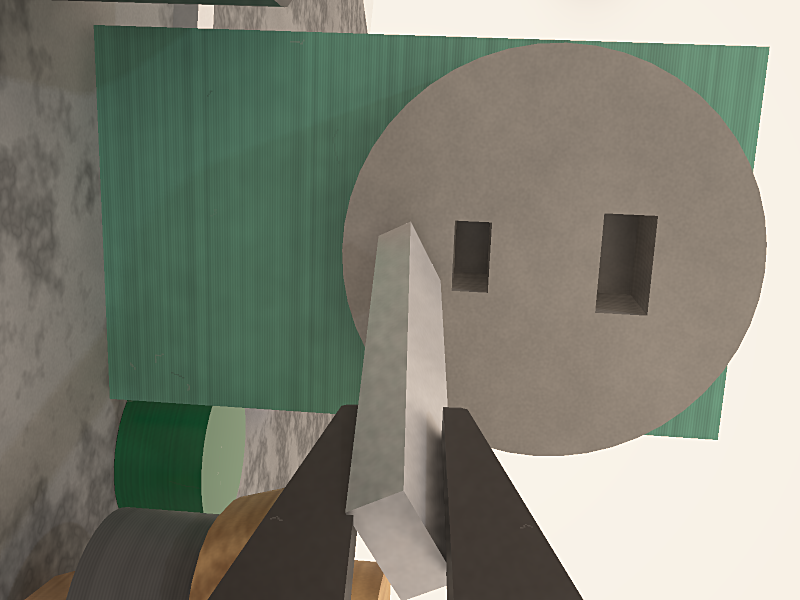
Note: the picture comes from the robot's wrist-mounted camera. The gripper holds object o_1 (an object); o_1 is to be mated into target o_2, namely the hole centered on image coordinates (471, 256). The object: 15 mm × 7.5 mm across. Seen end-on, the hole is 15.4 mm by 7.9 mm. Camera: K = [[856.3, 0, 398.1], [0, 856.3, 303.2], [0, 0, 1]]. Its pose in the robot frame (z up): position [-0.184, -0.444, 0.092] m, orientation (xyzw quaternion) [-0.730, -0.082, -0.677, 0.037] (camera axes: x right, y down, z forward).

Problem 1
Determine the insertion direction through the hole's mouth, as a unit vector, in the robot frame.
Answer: [0.92, 0.39, 0.00]

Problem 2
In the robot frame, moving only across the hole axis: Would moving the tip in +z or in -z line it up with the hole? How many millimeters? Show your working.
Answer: Move right ≈ 13.0 mm, along [-0.01, 0.03, 1.00]
Move down in the image ≈ 0.0 mm, along [0.39, -0.92, 0.04]
z: 13.0 × 1.0 + 0.0 × 0.04 = 13.0 mm
=> +z, 13.0 mm

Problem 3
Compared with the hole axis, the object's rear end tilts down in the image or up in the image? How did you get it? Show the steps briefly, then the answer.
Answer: Tip at (409, 258)
50 mm back along its center line: (406, 376)
If it were straight, that would be at (385, 315)
The difference has a component of 63.4 px down in the image
At about 6.08 px/mm, that's 63.4 / 6.08 = 10.4 mm
Its rear end leans asin(10.4 / 50) = 12° that way, so its tip points up in the image
=> Down

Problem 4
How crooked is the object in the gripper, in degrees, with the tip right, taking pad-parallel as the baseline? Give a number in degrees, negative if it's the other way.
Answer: 0

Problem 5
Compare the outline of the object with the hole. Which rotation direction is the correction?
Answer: Clockwise

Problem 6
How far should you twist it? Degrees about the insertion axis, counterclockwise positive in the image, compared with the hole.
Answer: -27

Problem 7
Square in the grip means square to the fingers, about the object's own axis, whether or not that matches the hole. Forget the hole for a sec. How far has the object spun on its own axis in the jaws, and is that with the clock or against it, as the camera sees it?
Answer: 27 degrees against the clock

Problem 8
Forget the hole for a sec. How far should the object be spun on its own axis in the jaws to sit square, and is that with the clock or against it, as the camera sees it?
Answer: 27 degrees with the clock

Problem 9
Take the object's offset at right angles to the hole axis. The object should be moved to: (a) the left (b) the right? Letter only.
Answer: b

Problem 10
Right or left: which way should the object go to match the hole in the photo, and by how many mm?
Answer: Right, 13.0 mm

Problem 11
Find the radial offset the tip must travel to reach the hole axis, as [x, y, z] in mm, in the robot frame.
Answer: [-0.2, 0.4, 13.0]

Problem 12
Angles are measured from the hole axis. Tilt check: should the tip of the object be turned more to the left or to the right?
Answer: right

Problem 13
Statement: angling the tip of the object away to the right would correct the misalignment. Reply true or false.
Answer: true

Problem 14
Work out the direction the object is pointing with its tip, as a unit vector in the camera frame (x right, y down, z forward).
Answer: [0.02, -0.43, 0.90]

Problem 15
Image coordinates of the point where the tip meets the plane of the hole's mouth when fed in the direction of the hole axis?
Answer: (411, 255)
